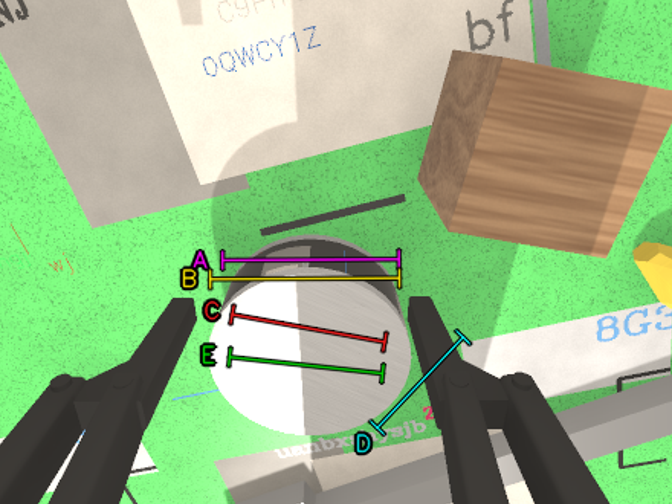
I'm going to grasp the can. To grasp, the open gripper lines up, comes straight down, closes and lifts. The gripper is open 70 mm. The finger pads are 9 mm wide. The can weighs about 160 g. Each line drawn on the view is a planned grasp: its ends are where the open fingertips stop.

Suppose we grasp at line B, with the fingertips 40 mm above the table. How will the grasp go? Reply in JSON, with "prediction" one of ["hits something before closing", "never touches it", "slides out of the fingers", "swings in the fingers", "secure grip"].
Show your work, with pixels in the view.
Open fingertips: [210, 279] and [399, 278]
Way in: clear.
Between the pads: nothing. They close 5 mm short of it.
Answer: {"prediction": "never touches it"}
